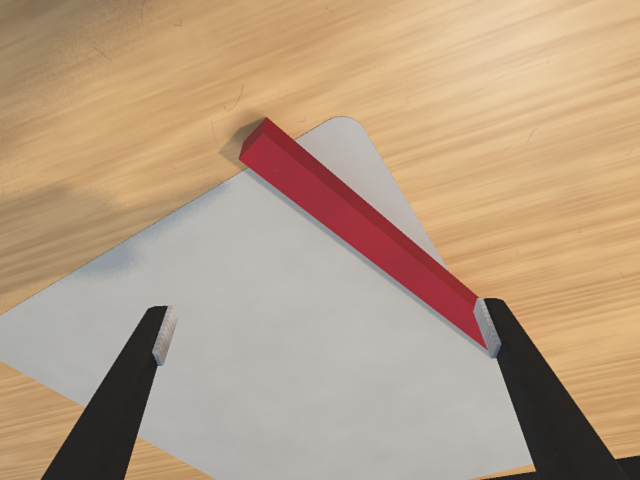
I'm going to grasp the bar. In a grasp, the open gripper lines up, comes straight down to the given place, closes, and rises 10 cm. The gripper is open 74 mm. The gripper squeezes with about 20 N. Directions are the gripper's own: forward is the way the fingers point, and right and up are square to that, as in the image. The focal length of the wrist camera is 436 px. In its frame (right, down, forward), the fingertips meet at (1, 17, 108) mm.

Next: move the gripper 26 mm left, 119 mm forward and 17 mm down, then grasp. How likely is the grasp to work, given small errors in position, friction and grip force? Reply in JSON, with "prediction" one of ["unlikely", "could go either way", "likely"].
{"prediction": "could go either way"}
